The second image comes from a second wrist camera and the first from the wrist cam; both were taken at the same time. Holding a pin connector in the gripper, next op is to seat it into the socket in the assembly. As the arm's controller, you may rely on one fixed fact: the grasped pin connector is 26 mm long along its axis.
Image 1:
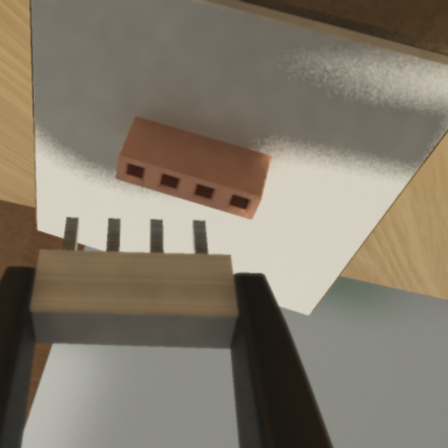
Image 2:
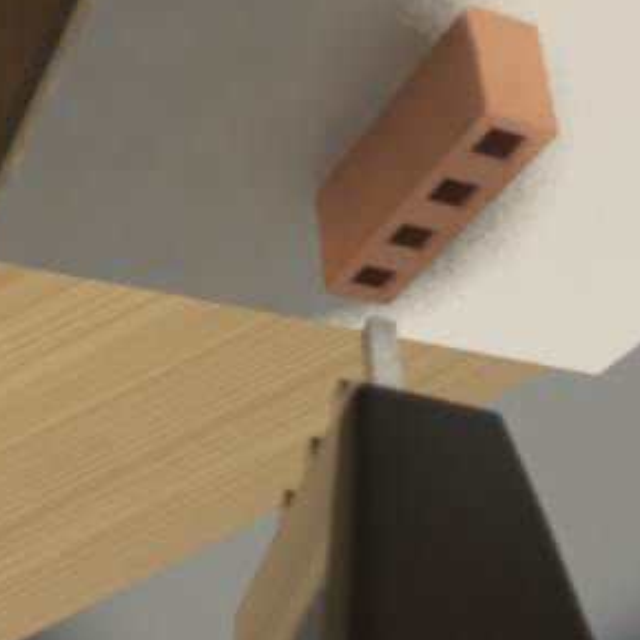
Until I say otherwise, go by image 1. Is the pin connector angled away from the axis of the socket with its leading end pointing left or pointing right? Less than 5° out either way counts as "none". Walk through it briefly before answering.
Leading end at (135, 223)
20 mm back along its center line: (133, 304)
If it were straight, that would be at (102, 310)
The difference has a component of 27.2 px right
At about 5.84 px/mm, that's 27.2 / 5.84 = 4.7 mm
Its tail end leans asin(4.7 / 20) = 14° that way, so its leading end points left
So: Left
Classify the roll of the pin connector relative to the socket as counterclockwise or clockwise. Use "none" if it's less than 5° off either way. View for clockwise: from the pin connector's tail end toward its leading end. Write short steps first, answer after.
Across its leading end, its midline runs from (66, 221) to (204, 224)
Matched to the socket, that would run from (66, 215) to (203, 231)
So it's rolled about 7° counterclockwise
So: Counterclockwise
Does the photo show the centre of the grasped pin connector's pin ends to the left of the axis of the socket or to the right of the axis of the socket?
Left
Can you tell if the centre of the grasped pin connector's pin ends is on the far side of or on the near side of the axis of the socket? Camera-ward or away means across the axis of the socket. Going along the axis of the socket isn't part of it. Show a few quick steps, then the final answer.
Image 1: leading end at (135, 223), socket at (186, 187)
Image 2: leading end at (332, 418), socket at (432, 219)
Let g be the gap along the axis, d the offset away from image 1's camera, and s the offset to the right in image 1
s ≈ -7.4 mm
In image 1 it looks 9.3 mm out along the axis: 0.76 g + 0.65 d + 0.02 s = 9.3
In image 2 it looks -11.7 mm across the axis (right is positive): 0.78 d + 0.63 s = -11.7
Solving: g = 20.1 mm, d = -9.0 mm
So: Near side
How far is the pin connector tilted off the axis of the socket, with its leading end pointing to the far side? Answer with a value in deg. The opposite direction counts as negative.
12
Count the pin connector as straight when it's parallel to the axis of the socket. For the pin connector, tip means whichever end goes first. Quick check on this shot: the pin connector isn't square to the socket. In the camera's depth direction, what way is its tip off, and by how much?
Away from the camera, 12°
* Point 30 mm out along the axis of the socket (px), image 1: (149, 300)
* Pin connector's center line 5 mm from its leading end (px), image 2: (334, 458)
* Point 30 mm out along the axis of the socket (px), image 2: (471, 498)
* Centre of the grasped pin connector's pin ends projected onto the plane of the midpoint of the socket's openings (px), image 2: (315, 237)
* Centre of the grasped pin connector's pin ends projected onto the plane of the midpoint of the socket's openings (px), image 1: (162, 149)
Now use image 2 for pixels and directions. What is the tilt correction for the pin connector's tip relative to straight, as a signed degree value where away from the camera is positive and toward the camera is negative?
-18°
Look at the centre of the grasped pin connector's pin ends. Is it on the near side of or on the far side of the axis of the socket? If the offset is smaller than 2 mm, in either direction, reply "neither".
neither
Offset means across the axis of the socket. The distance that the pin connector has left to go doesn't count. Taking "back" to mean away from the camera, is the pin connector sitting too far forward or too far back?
too far back
